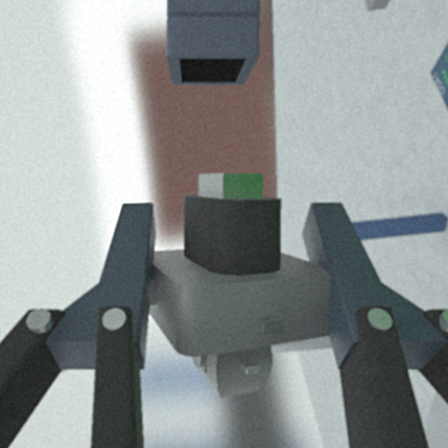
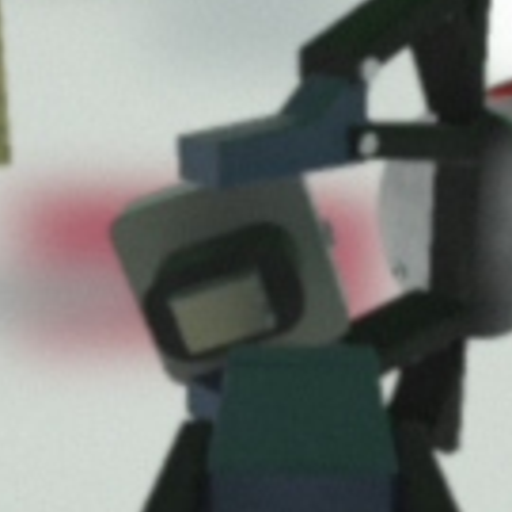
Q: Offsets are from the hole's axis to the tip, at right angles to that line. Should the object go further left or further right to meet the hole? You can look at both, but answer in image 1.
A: left

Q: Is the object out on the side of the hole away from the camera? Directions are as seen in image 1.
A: Yes

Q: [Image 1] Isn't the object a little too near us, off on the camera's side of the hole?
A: No
